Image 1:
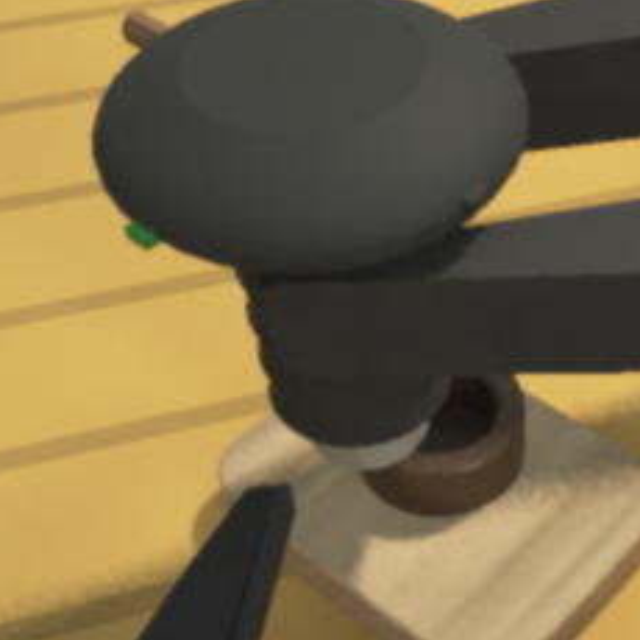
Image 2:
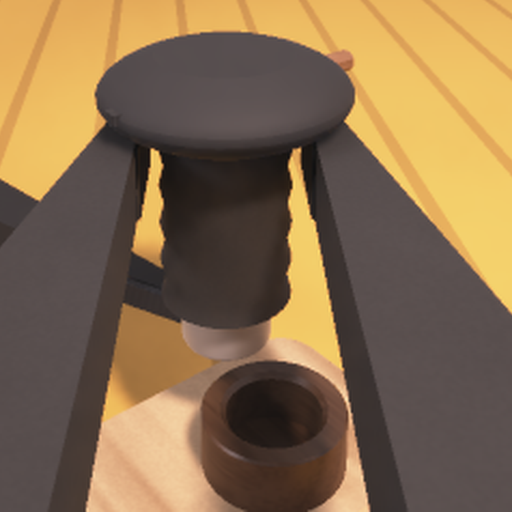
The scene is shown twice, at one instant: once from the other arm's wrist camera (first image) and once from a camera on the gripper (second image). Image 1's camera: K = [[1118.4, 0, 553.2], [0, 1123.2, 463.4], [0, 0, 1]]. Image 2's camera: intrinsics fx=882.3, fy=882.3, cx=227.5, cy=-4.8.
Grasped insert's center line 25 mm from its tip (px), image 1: (344, 287)
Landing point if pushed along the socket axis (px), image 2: (226, 368)
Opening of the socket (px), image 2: (274, 407)
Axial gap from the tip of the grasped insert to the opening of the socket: 7.6 mm
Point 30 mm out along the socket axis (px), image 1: (421, 246)
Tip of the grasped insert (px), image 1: (368, 424)
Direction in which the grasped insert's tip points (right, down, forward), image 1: [-0.02, 0.62, 0.78]

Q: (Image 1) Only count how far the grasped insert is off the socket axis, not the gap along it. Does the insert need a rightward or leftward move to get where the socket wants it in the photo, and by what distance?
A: Rightward, 10.0 mm

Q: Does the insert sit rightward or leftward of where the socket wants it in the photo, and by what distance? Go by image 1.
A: Leftward, 10.0 mm
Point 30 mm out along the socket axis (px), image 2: (275, 256)

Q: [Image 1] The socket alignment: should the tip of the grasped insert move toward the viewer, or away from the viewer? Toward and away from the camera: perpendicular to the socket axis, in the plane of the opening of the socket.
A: Away

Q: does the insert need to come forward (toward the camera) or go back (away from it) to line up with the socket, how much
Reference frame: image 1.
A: back, 8.9 mm
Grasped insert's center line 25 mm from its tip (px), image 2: (225, 211)

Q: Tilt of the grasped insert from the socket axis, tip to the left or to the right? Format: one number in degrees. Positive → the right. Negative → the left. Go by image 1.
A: 0
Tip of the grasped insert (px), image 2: (226, 333)
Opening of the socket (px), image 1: (437, 404)
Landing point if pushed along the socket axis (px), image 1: (374, 459)

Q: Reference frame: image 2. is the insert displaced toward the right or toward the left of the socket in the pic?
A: toward the left

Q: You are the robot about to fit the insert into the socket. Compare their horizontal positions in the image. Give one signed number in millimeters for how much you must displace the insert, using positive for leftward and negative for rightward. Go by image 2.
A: -8.6 mm
